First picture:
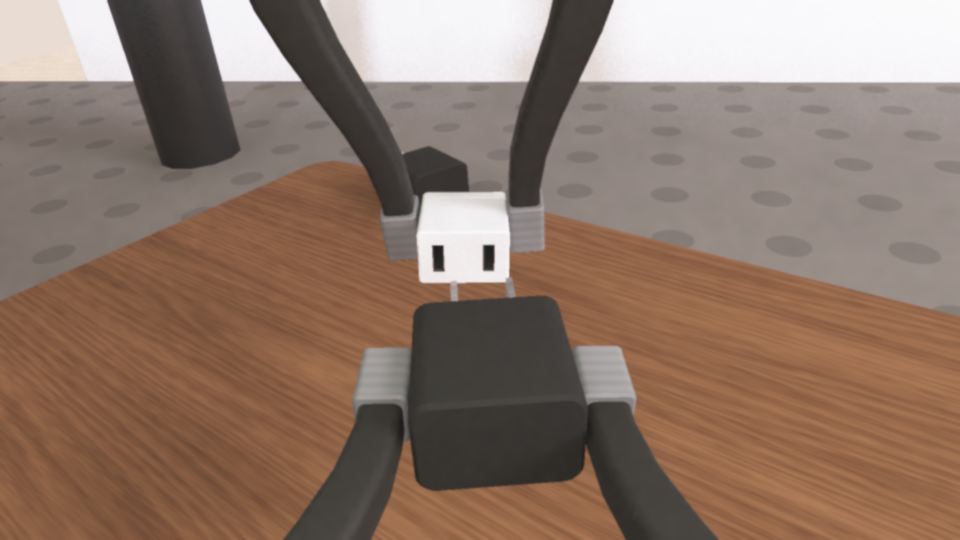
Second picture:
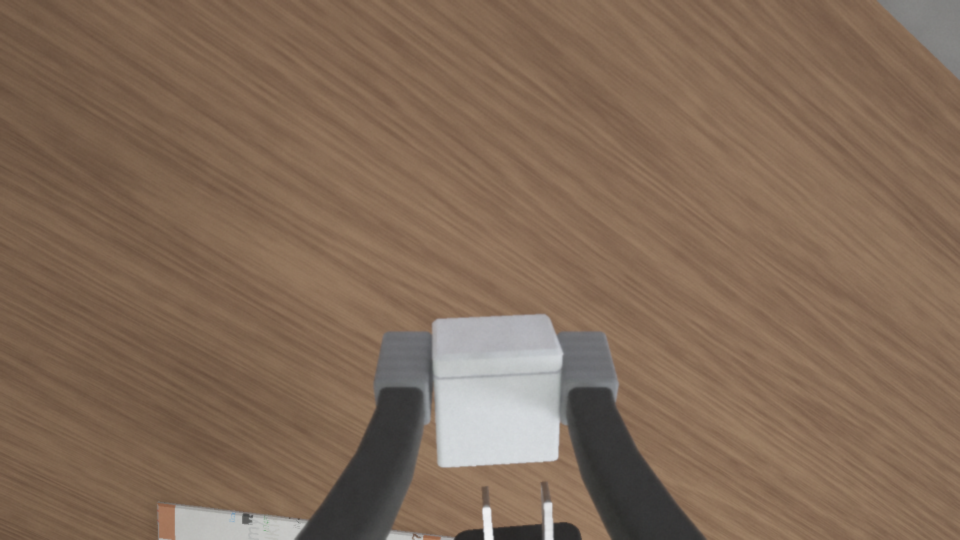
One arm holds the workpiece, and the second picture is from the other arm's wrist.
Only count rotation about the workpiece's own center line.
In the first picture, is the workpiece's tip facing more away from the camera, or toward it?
Away
